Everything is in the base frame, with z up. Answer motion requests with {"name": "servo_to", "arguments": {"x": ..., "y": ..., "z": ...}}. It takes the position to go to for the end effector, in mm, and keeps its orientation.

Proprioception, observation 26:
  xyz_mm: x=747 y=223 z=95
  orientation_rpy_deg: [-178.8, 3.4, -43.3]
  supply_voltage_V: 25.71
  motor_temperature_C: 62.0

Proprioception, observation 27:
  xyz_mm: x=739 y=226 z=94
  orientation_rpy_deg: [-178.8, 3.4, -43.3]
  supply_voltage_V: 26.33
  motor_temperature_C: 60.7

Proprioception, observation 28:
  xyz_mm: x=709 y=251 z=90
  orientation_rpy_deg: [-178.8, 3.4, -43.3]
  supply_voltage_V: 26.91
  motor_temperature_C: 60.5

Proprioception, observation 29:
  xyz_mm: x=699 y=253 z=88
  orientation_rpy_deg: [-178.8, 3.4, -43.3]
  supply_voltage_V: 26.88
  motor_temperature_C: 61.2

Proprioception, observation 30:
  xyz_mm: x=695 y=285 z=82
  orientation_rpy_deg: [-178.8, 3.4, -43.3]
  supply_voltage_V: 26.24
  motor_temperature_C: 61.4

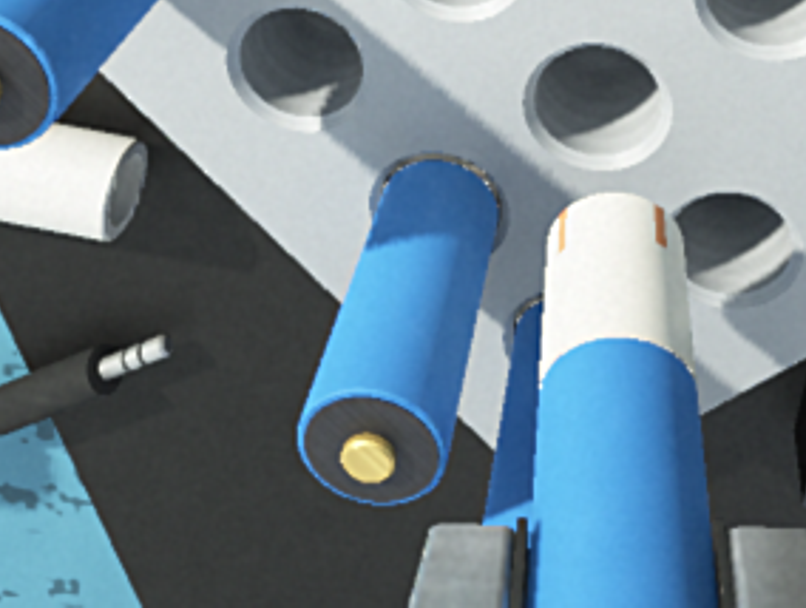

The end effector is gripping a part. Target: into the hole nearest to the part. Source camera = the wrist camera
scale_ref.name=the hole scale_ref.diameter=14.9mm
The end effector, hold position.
{"name": "servo_to", "arguments": {"x": 695, "y": 285, "z": 82}}

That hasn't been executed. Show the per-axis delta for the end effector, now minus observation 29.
x=-4 y=32 z=-6

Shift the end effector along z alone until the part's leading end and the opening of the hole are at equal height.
{"name": "servo_to", "arguments": {"x": 695, "y": 285, "z": 70}}

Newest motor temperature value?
61.4 C
